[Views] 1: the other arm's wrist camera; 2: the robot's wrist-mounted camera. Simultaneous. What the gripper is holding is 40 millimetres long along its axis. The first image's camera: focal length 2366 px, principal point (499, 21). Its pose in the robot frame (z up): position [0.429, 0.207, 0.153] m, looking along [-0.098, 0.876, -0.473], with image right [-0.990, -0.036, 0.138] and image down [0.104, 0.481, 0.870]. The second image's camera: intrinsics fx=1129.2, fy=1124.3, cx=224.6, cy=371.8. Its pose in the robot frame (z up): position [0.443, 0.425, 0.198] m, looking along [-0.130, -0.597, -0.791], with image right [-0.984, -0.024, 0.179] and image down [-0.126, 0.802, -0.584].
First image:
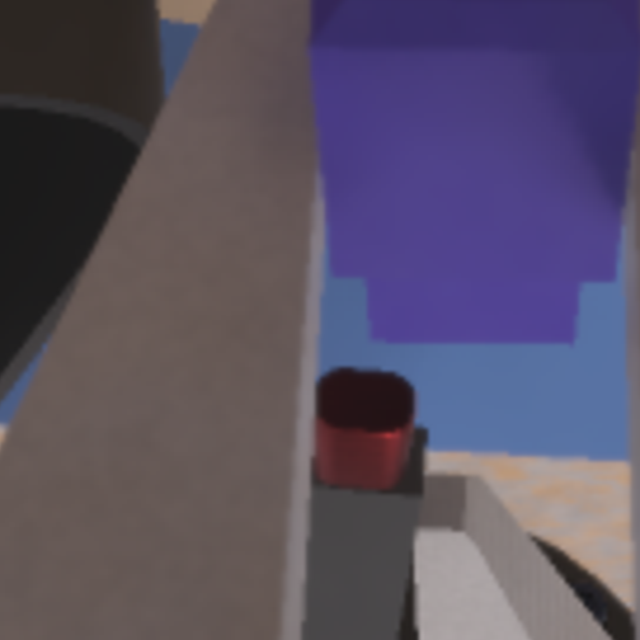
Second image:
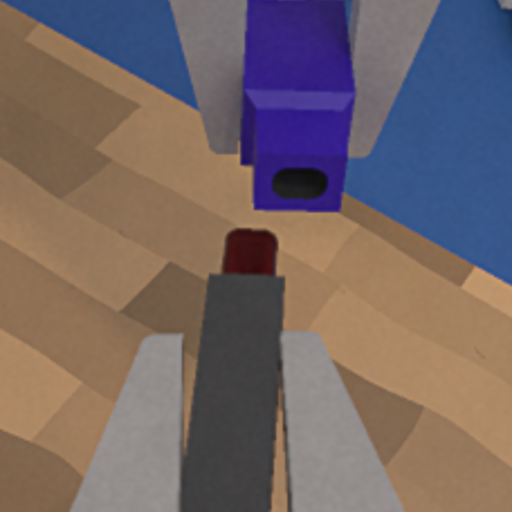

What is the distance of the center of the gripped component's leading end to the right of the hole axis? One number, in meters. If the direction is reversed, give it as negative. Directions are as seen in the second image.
-0.0059

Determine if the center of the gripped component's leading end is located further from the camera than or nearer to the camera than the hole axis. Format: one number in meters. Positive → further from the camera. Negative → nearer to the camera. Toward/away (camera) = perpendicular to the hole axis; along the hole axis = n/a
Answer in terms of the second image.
-0.0027

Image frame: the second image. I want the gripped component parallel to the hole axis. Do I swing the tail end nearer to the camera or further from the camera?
Further

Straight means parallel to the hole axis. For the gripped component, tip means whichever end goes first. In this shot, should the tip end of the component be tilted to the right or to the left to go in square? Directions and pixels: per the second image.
It should be tilted to the left.

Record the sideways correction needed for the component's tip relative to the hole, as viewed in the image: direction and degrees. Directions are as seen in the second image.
Left, 4°
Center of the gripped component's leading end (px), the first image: (365, 400)
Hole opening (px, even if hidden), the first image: (473, 267)
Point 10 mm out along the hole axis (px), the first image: (472, 346)
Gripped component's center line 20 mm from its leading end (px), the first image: (350, 531)
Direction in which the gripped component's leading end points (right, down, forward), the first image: [0.10, -0.56, -0.82]
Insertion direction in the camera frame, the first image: [0.02, -0.54, -0.84]
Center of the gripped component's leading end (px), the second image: (251, 241)
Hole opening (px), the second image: (299, 183)
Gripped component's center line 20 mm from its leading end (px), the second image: (238, 373)
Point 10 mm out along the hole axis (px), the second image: (303, 239)
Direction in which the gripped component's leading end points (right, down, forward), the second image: [0.08, -0.74, 0.67]
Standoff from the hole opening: 0.0129 m
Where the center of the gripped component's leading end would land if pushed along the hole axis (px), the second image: (250, 168)
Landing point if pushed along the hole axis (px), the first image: (357, 301)
